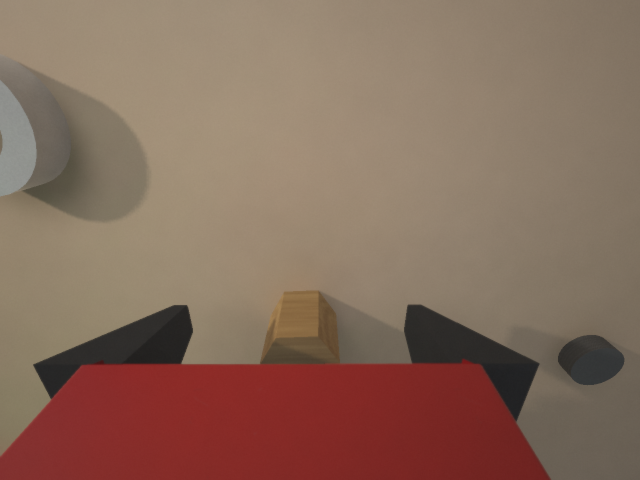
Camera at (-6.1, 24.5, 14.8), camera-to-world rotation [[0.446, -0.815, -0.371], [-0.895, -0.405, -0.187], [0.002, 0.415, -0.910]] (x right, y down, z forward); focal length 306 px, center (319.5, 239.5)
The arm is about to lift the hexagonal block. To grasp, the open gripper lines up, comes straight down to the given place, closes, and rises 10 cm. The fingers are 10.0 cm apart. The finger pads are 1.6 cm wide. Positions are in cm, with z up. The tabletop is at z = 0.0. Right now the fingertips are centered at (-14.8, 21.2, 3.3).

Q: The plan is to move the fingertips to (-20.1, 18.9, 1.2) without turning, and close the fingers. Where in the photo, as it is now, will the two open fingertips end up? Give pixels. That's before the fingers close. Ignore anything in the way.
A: (216, 372) and (380, 371)

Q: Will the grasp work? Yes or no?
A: No

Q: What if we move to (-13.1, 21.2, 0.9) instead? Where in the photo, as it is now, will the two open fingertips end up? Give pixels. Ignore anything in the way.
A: (217, 264) and (411, 263)

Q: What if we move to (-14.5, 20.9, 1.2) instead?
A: (214, 289) and (403, 289)

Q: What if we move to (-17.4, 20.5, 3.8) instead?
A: (187, 367) and (392, 367)

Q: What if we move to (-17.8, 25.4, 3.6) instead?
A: (81, 337) and (295, 336)

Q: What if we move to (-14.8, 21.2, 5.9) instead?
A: (165, 360) and (422, 360)
